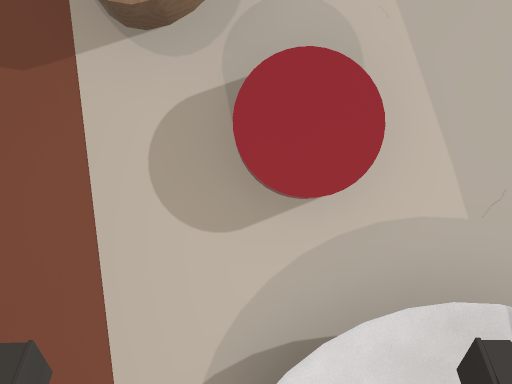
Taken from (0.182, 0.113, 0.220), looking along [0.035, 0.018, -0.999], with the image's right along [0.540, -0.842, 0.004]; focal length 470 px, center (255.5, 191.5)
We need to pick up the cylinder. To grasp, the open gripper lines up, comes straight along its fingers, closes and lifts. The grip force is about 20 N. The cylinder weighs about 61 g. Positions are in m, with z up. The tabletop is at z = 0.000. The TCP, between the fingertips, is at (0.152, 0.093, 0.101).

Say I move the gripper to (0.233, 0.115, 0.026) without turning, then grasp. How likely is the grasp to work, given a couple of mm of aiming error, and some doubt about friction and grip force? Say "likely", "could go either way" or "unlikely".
could go either way
